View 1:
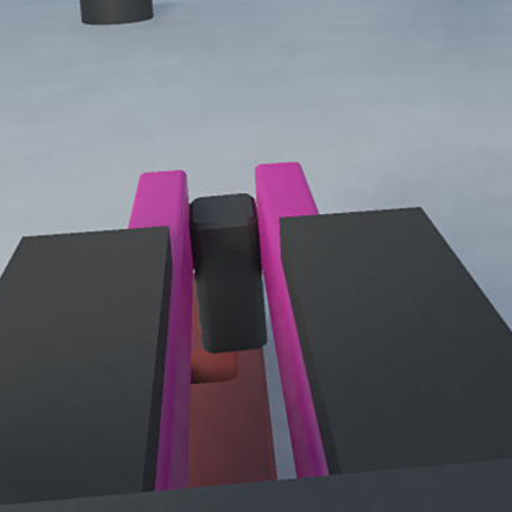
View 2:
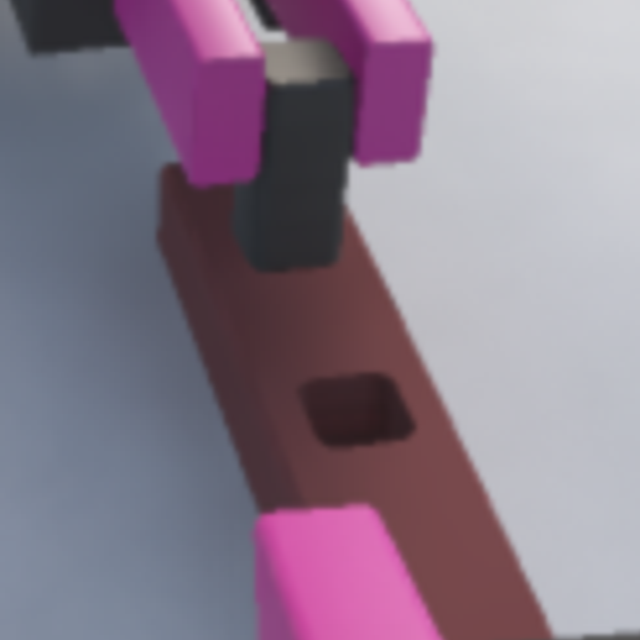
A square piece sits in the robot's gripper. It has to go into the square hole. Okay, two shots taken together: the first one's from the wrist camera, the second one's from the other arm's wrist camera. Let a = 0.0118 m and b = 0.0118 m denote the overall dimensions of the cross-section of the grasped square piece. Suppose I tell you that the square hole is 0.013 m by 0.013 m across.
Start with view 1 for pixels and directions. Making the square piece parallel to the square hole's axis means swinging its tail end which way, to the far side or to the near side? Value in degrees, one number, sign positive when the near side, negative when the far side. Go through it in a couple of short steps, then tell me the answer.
If it were straight, the square piece would be seen about 60° from end-on
It's seen about 55° from end-on
Its tail end leans 60 - 55 = 5° to the near side, so its tip points to the far side
So: -5

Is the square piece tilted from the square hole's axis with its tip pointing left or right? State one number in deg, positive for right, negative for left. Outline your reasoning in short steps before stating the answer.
Tip at [234, 334]
20 mm back along its center line: [225, 239]
If it were straight, that would be at [227, 234]
The difference has a component of 2.8 px left
At about 5.66 px/mm, that's 2.8 / 5.66 = 0.5 mm
Its tail end leans asin(0.5 / 20) = 1° that way, so its tip points right
So: 1

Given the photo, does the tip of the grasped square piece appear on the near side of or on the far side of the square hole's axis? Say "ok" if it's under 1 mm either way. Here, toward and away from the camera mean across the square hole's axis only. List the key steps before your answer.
View 1: tip at [234, 334], square hole at [206, 365]
View 2: tip at [285, 248], square hole at [356, 409]
Let g be the gap along the axis, d the offset away from view 1's camera, and s the offset to the right in view 1
s ≈ 5.8 mm
In view 1 it looks 4.9 mm out along the axis: 0.85 g + 0.53 d - 0.01 s = 4.9
In view 2 it looks 18.6 mm out along the axis: 0.75 g - 0.61 d - 0.27 s = 18.6
Solving: g = 15.0 mm, d = -14.7 mm
So: near side
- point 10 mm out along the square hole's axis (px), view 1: [203, 322]
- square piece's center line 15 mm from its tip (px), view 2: [293, 143]
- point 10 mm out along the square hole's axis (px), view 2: [364, 348]
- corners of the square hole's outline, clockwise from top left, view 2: [292, 382], [389, 369], [421, 437], [321, 451]
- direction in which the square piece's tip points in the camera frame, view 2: [-0.04, 0.79, 0.61]
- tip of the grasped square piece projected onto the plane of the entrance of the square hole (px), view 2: [276, 340]
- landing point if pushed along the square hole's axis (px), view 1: [239, 404]

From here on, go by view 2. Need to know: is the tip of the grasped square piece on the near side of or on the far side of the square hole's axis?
far side

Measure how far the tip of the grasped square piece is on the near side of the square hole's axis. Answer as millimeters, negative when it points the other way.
-11.5
